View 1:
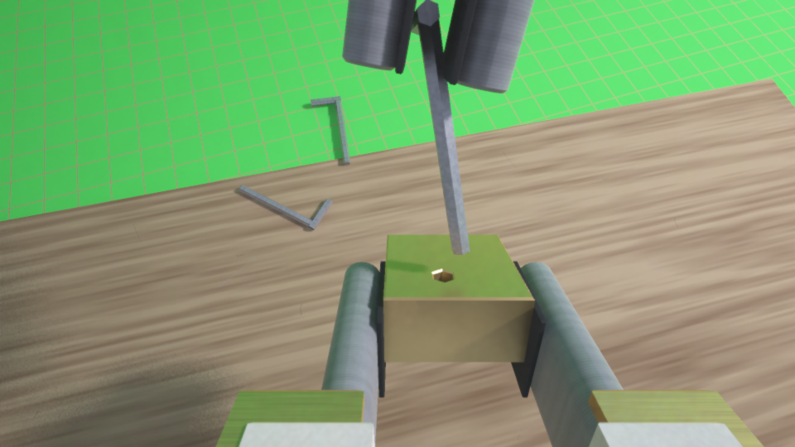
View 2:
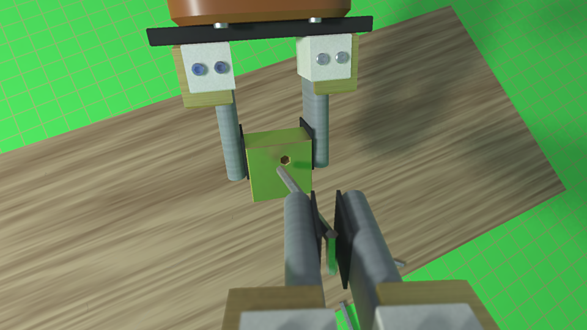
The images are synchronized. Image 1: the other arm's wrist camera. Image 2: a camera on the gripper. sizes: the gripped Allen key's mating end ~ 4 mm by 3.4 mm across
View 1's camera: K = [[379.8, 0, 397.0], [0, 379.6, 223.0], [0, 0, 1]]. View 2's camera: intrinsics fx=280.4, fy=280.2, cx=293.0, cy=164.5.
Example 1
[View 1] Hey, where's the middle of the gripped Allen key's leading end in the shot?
(460, 251)

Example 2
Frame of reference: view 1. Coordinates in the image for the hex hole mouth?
(443, 275)

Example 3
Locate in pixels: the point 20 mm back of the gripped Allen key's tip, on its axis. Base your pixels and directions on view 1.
(447, 158)

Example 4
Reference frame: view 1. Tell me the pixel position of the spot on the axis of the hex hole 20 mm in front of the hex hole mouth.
(448, 186)

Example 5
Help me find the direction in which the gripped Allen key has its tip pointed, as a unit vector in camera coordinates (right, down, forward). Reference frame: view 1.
[0.19, 0.91, 0.37]

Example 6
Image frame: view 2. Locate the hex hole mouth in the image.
(285, 160)

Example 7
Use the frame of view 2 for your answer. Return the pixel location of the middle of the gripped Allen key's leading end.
(280, 168)

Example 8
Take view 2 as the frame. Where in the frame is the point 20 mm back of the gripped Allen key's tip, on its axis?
(299, 194)

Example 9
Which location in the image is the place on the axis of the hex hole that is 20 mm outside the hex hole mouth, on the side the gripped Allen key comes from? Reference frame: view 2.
(295, 184)

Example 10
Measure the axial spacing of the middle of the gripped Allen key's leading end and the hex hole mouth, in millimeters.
5

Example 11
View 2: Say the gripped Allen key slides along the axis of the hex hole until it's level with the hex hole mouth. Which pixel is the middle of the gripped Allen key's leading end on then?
(277, 162)

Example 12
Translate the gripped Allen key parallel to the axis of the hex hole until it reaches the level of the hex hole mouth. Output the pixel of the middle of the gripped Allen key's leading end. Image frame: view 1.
(459, 273)

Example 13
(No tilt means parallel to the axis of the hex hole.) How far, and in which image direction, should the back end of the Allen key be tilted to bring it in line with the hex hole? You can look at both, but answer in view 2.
10° to the left

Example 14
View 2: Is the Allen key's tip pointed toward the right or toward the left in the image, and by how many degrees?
Toward the left, 10°

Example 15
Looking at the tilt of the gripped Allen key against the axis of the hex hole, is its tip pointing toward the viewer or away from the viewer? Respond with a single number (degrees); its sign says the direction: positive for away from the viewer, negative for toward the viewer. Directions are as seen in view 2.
-4

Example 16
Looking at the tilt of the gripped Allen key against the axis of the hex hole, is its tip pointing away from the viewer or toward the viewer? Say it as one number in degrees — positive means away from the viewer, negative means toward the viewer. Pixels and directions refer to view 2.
-4
